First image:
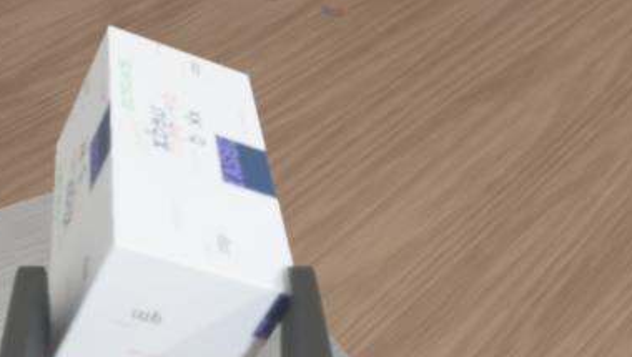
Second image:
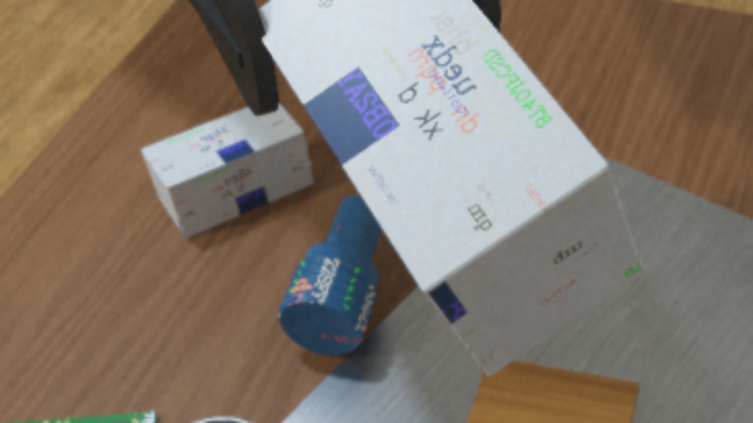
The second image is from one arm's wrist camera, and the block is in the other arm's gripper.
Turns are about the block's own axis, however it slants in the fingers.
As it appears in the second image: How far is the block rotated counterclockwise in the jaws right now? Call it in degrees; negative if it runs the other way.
23
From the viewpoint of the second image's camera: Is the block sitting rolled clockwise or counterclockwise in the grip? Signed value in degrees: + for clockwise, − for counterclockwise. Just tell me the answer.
-23
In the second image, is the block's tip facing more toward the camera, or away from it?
toward
